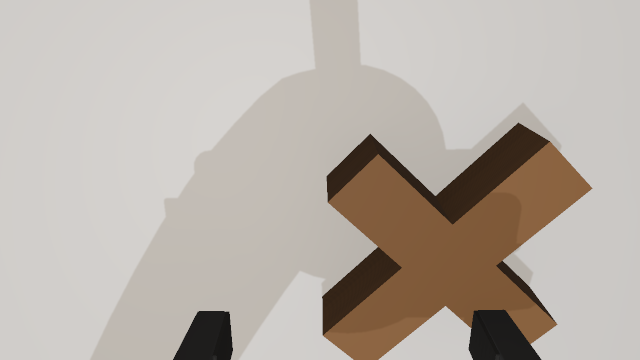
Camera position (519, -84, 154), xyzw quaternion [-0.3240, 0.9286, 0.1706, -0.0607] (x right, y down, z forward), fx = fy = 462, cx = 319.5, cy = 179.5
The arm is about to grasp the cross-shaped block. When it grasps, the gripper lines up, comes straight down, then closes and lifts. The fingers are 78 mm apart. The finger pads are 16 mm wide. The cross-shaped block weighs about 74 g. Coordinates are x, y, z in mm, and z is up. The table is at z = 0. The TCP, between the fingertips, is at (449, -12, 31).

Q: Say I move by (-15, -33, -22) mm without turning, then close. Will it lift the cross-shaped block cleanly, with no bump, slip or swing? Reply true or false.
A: true

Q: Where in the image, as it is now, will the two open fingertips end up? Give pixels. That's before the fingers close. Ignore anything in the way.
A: (330, 252) and (548, 251)

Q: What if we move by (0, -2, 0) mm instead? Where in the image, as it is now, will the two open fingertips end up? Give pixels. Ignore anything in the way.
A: (235, 326) and (475, 325)
